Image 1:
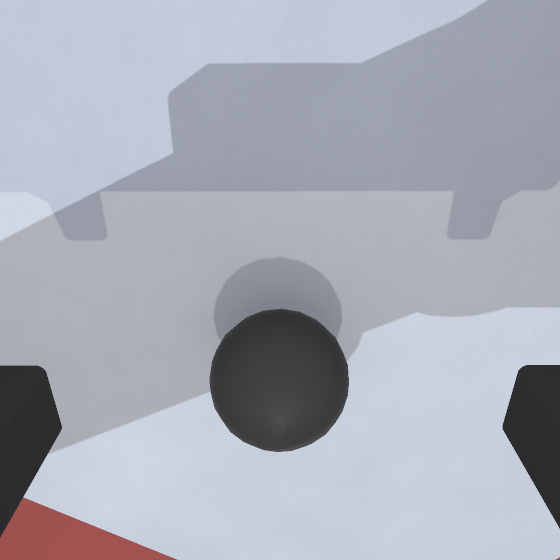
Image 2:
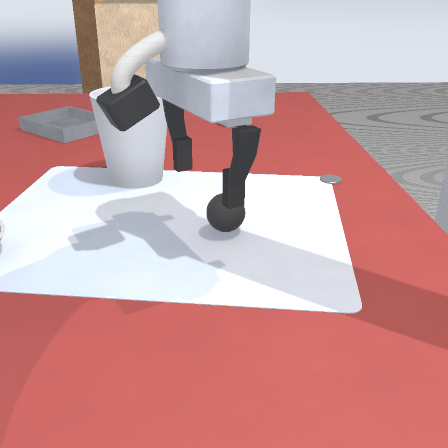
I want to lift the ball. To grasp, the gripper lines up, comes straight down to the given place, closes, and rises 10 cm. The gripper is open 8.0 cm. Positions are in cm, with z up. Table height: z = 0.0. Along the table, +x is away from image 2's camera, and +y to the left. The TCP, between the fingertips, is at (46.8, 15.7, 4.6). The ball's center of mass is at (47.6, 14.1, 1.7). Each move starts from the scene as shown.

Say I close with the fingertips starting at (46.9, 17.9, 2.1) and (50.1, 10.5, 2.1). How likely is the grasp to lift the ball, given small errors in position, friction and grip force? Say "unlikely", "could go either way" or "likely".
could go either way

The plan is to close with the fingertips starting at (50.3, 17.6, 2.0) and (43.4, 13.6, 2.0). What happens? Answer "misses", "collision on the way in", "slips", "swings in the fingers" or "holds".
slips

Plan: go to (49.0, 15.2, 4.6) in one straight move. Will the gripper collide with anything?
No.
